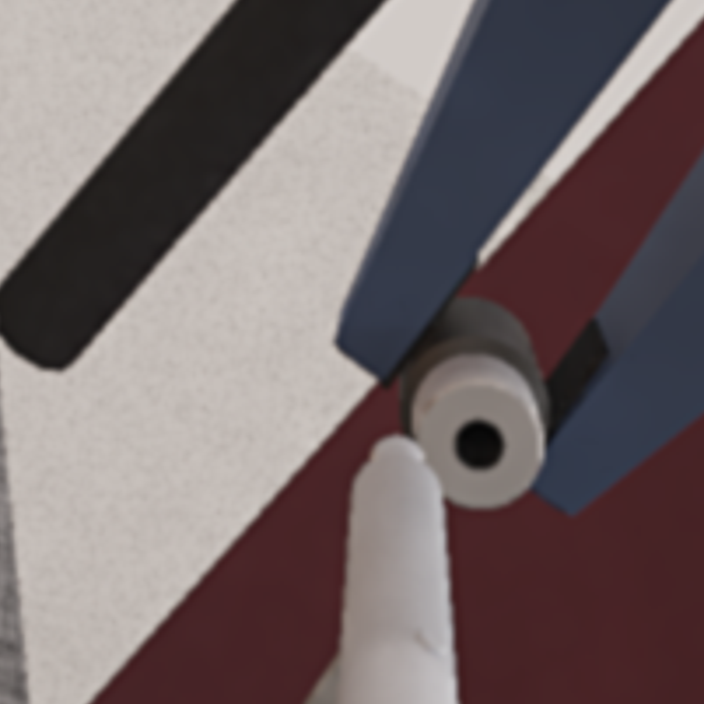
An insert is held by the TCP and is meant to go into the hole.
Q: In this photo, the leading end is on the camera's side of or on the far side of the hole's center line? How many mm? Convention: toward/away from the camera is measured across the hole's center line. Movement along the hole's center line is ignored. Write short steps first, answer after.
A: Leading end at [396, 461], hole at [479, 445]
Gap along the axis ≈ 16.9 mm
Pushed straight in, it lands at [397, 396]
Its miss has a component of 53.9 px towards the camera
Scale that way ≈ 10.17 px/mm
Offset = 53.9 / 10.17 = 5.3 mm
Answer: 5.3 mm to the camera's side

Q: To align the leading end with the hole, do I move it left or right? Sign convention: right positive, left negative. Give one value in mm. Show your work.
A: Leading end at [396, 461], hole at [479, 445]
Gap along the axis ≈ 16.9 mm
Pushed straight in, it lands at [397, 396]
Its miss has a component of 77.9 px left
Scale that way ≈ 10.09 px/mm
Offset = 77.9 / 10.09 = 7.7 mm
Answer: 7.7
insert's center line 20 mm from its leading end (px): [396, 573]
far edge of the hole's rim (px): [480, 470]
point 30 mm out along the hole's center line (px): [500, 588]
